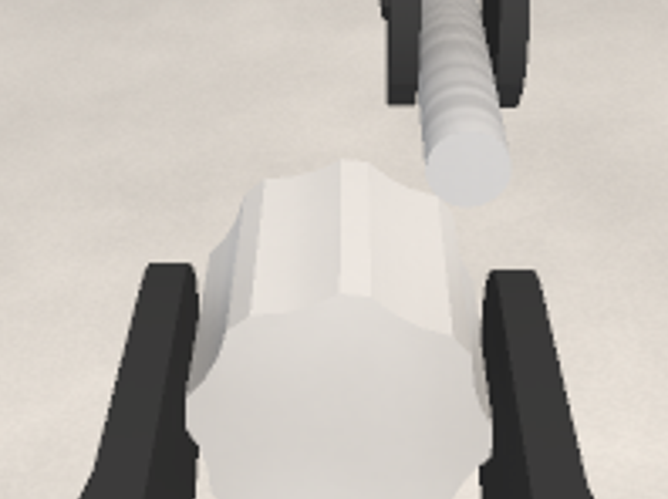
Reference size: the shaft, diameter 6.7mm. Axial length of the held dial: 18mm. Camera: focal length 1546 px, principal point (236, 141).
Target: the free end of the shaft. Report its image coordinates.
(468, 169)
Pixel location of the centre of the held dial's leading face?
(339, 276)
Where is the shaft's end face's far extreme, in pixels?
(470, 206)
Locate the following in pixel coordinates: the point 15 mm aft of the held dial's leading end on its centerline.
(338, 399)
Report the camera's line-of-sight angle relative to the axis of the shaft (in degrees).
27°
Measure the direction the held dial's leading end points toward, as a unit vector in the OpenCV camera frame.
[0.07, -0.42, 0.90]
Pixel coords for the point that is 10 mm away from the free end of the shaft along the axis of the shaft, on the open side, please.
(477, 232)
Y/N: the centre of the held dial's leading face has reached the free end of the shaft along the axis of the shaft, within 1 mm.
No
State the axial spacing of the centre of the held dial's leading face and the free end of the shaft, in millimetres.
15.7 mm
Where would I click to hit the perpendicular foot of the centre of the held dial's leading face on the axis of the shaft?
(483, 272)
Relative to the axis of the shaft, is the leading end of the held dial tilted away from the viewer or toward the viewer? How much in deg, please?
Away, 1°
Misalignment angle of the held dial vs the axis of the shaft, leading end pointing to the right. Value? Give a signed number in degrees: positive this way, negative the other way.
0
